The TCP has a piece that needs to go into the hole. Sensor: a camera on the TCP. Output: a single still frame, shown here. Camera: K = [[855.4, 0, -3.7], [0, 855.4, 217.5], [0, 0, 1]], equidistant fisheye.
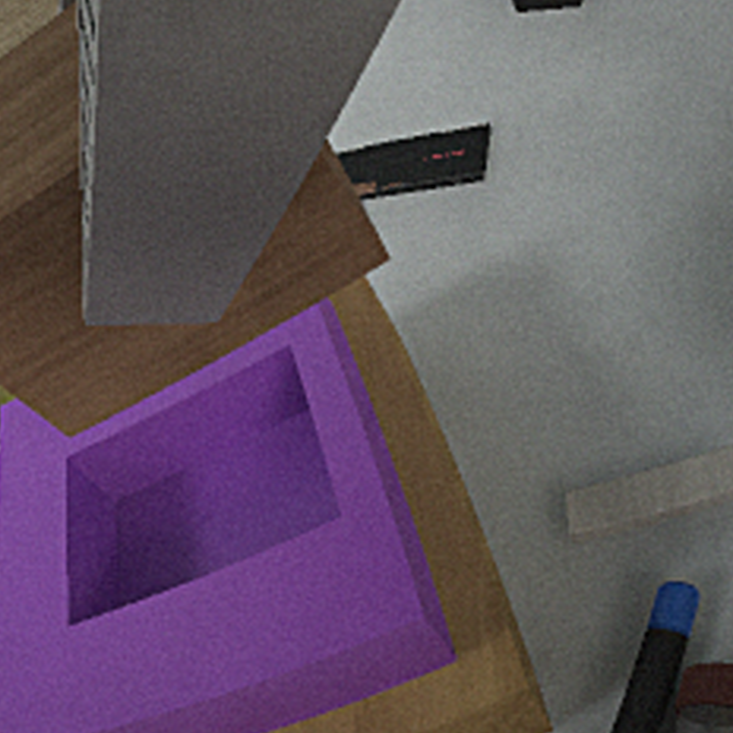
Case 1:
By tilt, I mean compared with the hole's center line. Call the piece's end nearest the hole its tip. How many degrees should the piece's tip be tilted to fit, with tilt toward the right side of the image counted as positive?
-4°
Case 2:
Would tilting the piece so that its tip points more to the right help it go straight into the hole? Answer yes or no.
no
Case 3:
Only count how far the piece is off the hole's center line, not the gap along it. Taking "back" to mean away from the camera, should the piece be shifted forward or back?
back
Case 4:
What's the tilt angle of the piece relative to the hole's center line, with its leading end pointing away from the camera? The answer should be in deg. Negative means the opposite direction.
3
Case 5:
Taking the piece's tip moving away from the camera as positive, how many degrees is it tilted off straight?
3°
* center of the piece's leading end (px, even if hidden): (201, 265)
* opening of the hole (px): (185, 484)
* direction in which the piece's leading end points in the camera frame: [0.66, 0.61, 0.45]
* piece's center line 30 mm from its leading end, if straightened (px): (88, 121)
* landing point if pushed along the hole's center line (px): (324, 429)
